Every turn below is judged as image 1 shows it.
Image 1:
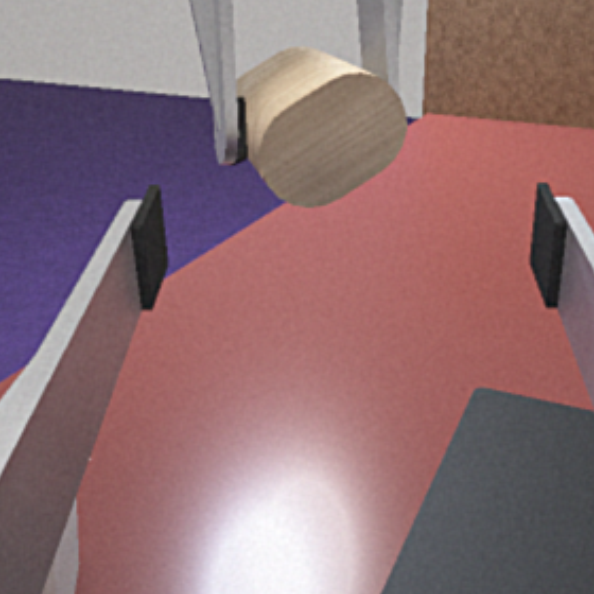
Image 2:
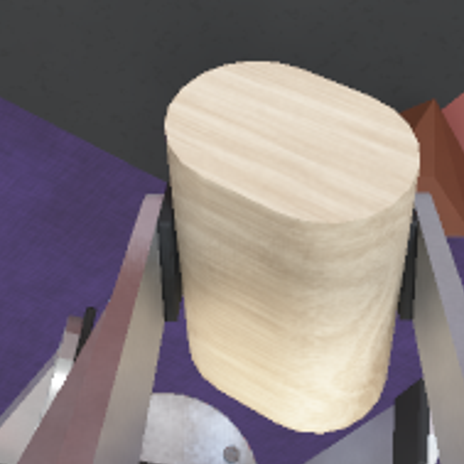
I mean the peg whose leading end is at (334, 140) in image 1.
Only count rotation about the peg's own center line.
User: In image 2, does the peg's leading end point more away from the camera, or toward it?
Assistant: away
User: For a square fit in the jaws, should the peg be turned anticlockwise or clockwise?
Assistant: clockwise
